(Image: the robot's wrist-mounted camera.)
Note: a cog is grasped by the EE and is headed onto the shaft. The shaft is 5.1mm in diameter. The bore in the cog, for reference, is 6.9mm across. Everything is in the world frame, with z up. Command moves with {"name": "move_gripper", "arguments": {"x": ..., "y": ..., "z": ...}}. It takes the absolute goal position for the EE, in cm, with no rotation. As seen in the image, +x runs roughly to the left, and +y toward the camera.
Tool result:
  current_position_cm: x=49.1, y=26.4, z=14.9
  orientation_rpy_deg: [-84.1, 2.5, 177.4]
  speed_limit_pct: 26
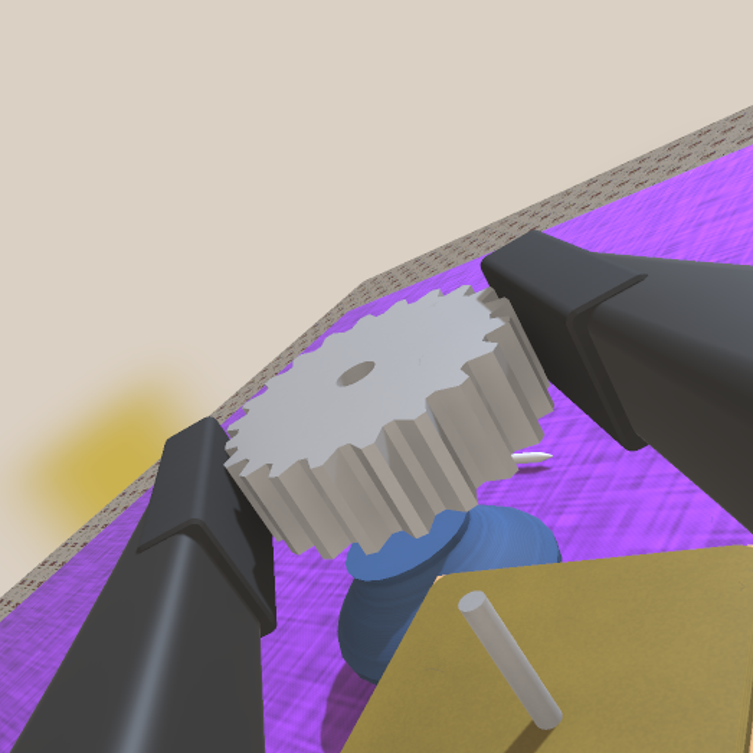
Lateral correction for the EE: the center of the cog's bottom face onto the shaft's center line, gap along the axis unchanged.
{"name": "move_gripper", "arguments": {"x": 49.5, "y": 26.3, "z": 14.9}}
